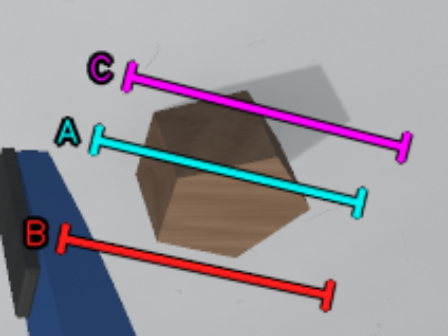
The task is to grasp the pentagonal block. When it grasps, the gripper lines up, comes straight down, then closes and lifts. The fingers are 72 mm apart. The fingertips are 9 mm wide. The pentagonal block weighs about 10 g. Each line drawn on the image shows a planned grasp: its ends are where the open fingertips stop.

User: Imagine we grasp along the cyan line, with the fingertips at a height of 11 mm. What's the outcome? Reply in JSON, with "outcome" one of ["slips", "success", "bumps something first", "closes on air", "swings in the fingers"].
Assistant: {"outcome": "success"}
